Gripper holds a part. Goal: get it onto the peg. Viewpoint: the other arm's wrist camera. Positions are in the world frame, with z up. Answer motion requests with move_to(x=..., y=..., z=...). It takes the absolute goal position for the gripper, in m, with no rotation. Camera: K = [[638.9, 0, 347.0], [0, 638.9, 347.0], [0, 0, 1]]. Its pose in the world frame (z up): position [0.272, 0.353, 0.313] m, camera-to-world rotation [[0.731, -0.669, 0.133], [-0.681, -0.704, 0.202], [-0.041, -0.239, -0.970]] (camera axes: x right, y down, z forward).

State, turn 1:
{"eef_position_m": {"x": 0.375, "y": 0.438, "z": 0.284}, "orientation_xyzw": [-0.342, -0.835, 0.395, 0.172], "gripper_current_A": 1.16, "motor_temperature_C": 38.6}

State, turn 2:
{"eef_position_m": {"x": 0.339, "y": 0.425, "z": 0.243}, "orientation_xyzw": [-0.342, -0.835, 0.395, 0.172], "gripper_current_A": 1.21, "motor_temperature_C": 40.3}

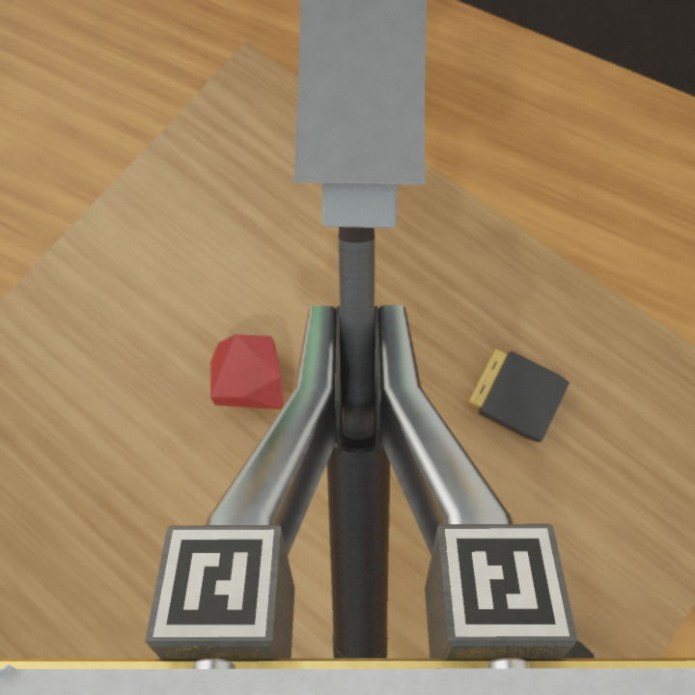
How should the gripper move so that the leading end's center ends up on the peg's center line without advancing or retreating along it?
move_to(x=0.340, y=0.428, z=0.240)

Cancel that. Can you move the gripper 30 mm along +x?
move_to(x=0.369, y=0.425, z=0.243)

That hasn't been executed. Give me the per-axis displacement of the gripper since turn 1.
{"x": -0.036, "y": -0.013, "z": -0.041}
